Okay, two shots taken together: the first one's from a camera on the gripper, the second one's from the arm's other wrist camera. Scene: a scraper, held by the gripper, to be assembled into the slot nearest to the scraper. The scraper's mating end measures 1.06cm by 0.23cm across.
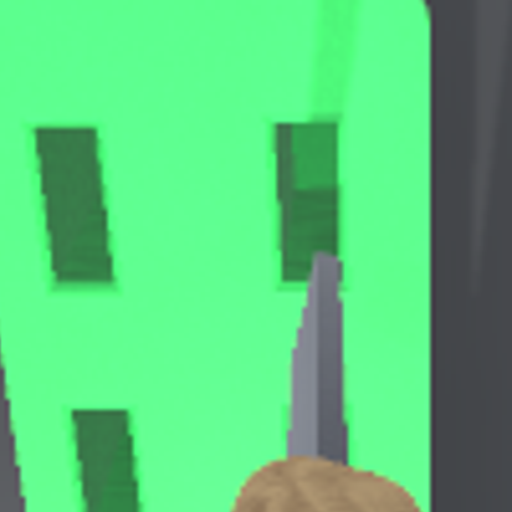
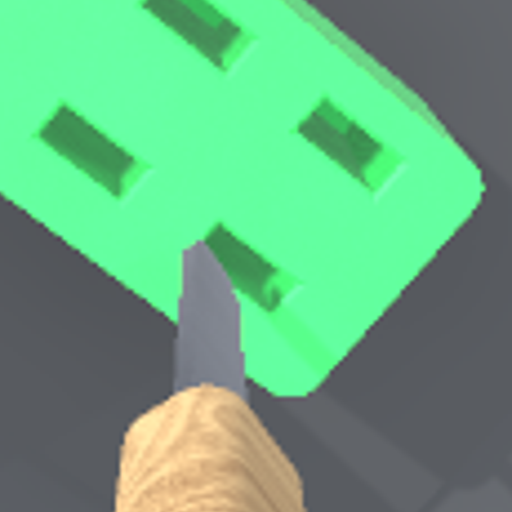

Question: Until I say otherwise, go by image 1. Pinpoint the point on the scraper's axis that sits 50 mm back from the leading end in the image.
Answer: (315, 491)
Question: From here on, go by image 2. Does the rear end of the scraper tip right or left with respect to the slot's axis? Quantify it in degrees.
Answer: left, 2°
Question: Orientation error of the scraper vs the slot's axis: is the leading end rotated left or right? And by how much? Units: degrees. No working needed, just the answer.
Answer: right, 2°
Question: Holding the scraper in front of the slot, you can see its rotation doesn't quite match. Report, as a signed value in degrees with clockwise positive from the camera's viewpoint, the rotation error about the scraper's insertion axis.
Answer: +16 degrees
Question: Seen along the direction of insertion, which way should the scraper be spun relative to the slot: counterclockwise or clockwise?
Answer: It should be spun counterclockwise.
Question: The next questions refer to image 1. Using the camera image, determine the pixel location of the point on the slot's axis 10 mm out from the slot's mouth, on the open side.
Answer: (305, 233)
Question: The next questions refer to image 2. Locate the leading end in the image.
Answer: (211, 258)
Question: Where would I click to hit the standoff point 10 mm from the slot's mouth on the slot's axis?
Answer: (249, 294)
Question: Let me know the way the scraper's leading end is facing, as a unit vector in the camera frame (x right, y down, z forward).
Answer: [-0.06, -0.34, 0.94]
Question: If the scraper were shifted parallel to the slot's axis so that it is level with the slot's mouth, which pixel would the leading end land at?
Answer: (210, 248)
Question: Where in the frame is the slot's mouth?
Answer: (245, 271)
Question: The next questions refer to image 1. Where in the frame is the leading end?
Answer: (314, 284)
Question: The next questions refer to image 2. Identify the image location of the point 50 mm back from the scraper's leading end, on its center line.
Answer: (212, 406)
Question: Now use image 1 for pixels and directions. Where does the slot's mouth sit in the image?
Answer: (308, 206)
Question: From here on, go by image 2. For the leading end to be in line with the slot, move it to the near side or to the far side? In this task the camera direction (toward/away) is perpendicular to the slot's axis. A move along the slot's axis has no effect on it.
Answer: far side
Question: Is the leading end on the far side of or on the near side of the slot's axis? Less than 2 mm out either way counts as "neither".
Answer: near side
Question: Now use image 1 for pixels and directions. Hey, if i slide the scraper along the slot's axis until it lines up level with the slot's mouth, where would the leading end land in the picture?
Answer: (315, 270)
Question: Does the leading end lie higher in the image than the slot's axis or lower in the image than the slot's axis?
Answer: lower
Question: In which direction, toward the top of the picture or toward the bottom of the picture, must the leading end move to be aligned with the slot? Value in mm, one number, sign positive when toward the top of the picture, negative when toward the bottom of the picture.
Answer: 6
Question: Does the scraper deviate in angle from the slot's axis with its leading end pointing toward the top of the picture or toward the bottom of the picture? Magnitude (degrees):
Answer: up, 1°
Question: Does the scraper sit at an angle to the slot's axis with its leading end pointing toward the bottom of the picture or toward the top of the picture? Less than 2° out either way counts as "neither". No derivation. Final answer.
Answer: neither
